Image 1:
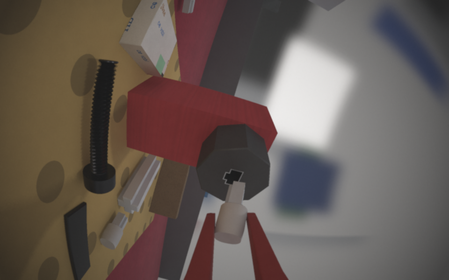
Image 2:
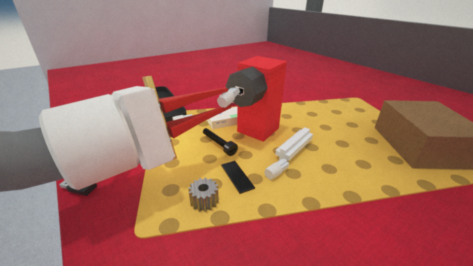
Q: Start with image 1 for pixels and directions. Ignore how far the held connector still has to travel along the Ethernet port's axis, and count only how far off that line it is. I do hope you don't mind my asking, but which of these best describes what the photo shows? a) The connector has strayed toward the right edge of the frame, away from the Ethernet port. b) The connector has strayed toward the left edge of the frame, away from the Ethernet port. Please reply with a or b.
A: a

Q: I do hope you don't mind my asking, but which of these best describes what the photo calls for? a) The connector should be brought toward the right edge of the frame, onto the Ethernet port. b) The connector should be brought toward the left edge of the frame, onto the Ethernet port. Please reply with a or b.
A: b

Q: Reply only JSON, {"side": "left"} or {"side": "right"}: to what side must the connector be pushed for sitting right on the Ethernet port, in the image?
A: {"side": "left"}

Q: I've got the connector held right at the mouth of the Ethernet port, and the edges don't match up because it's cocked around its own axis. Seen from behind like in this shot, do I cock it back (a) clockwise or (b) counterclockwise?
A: a

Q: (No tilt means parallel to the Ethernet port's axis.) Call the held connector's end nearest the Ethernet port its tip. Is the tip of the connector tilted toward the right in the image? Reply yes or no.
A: yes

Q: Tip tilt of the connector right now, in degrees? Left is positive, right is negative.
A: -10°

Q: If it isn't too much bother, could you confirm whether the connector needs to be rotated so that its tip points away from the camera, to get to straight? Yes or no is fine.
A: Yes

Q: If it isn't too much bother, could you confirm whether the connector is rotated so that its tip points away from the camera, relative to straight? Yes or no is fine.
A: No

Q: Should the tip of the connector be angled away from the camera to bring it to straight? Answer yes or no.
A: yes
